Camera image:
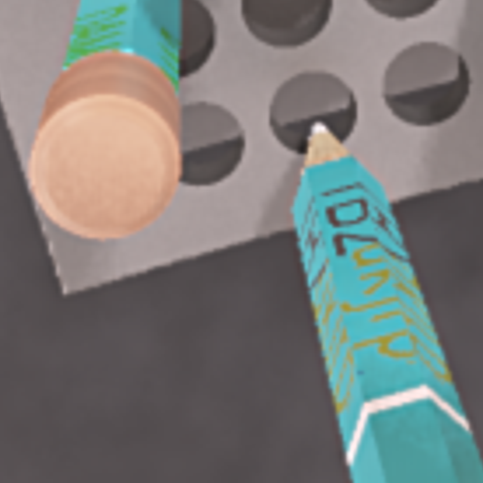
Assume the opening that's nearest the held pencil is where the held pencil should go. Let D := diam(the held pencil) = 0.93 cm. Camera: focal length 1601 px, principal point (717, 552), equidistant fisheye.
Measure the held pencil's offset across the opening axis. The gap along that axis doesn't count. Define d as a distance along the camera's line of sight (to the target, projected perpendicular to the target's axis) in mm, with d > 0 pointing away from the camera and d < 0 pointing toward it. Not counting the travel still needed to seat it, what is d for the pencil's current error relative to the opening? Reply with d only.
1.0
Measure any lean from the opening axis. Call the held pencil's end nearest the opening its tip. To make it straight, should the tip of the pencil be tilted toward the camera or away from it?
The tip should be tilted 2° away from the camera.
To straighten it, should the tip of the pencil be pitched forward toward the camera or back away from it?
The tip should be pitched back away from the camera.
